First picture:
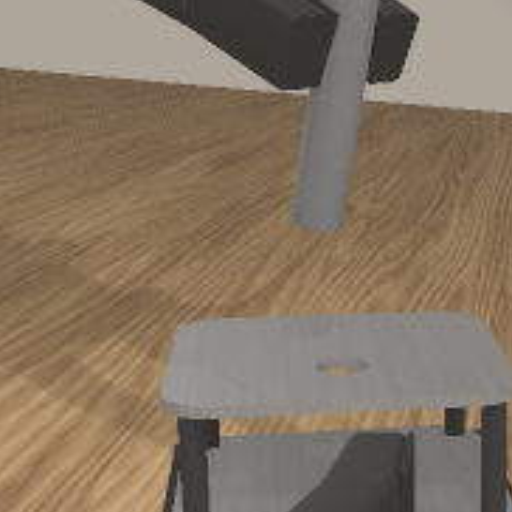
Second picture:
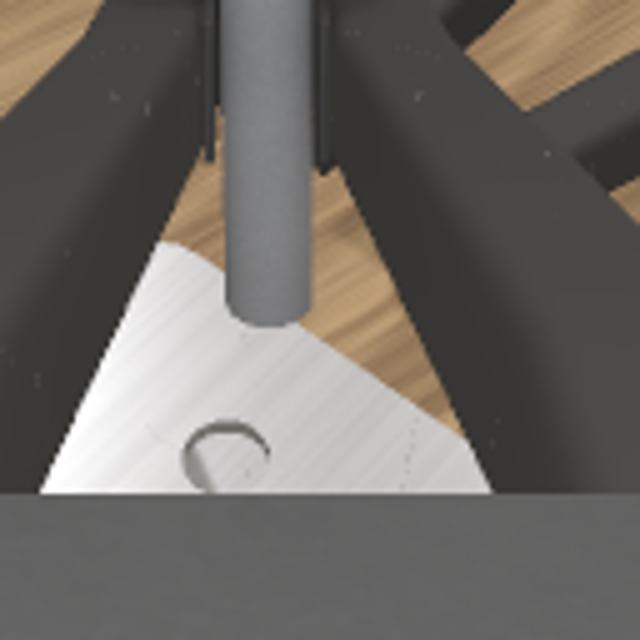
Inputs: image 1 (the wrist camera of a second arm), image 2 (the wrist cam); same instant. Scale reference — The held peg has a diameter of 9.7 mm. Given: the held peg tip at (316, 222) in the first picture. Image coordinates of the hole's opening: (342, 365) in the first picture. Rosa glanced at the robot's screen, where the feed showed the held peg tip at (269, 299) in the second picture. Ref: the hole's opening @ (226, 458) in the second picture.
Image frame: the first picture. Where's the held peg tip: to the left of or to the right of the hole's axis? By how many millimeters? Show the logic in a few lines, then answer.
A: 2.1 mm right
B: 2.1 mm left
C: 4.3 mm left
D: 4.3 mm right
Leading end at (316, 222), hole at (342, 365)
Gap along the axis ≈ 29.0 mm
Pushed straight in, it lands at (320, 371)
Its miss has a component of 22.2 px to the left
Scale that way ≈ 5.19 px/mm
Offset = 22.2 / 5.19 = 4.3 mm
So: C
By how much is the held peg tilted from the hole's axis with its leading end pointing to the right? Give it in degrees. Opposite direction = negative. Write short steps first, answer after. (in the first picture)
Leading end at (316, 222)
30 mm back along its center line: (340, 64)
If it were straight, that would be at (312, 58)
The difference has a component of 28.2 px to the right
At about 5.65 px/mm, that's 28.2 / 5.65 = 5.0 mm
Its rear end leans asin(5.0 / 30) = 10° that way, so its leading end points to the left
So: -10
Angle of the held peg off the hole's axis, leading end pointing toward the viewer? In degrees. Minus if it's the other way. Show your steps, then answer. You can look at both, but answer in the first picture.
If it were straight, the held peg would be seen about 79° from end-on
It's seen about 70° from end-on
Its rear end leans 79 - 70 = 9° toward the viewer, so its leading end points away from the viewer
So: -9
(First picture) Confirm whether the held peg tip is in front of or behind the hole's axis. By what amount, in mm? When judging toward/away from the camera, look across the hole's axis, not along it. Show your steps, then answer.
The first picture: leading end at (316, 222), hole at (342, 365)
The second picture: leading end at (269, 299), hole at (226, 458)
Let g be the gap along the axis, d the offset away from the first picture's camera, and s the offset to the right in the first picture
s ≈ -4.3 mm
In the first picture it looks 26.8 mm out along the axis: 0.95 g + 0.3 d = 26.8
In the second picture it looks 16.1 mm out along the axis: 0.58 g - 0.57 d + 0.58 s = 16.1
Solving: g = 29.1 mm, d = -3.0 mm
So: In front, 3.0 mm
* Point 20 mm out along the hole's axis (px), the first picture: (340, 265)
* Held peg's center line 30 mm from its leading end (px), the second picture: (266, 58)
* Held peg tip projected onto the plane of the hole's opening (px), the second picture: (269, 464)
